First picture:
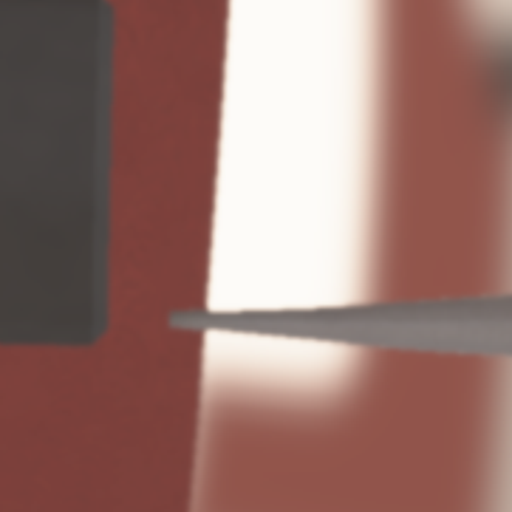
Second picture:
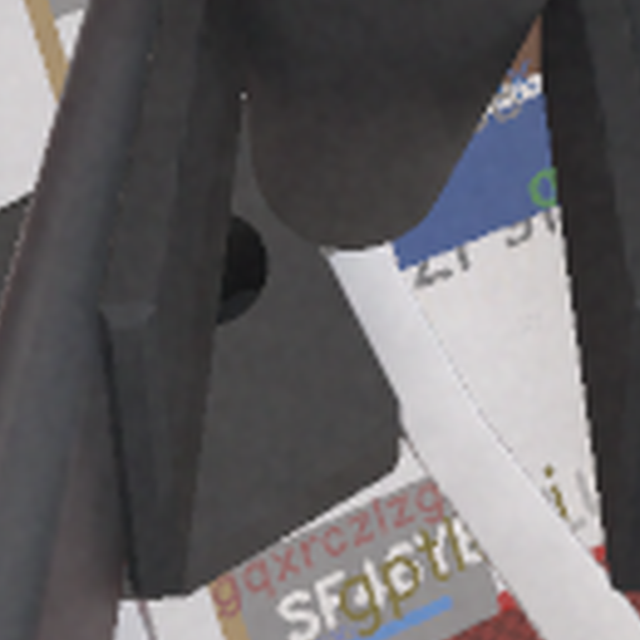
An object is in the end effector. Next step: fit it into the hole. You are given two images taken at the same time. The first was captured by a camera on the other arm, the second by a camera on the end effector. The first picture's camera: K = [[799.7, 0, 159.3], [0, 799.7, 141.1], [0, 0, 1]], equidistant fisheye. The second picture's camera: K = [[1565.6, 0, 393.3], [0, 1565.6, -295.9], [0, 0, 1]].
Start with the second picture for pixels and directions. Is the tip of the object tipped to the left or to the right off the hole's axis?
left

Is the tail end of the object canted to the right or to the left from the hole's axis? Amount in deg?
right, 4°

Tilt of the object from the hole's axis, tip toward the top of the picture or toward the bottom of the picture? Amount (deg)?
up, 3°

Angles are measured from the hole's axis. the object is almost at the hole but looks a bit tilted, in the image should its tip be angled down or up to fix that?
its tip should be angled down.

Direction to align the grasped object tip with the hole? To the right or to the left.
left

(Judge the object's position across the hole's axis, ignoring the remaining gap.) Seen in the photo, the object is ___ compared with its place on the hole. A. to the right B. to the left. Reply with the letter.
A
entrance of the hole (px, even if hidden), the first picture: [102, 219]
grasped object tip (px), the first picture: [169, 318]
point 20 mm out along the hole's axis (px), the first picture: [252, 220]
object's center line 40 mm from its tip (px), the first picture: [468, 325]
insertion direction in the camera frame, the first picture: [-0.99, -0.02, -0.10]
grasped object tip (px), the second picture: [328, 247]
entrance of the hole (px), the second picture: [213, 267]
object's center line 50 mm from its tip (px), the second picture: [348, 159]
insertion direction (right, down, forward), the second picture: [0.00, 0.49, 0.87]
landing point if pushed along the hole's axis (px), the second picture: [331, 262]
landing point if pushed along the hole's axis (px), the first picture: [102, 318]

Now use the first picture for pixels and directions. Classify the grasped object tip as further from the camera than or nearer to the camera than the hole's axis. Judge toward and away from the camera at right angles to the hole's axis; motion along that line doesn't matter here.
nearer

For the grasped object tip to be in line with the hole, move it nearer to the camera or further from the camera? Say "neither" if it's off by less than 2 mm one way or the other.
further
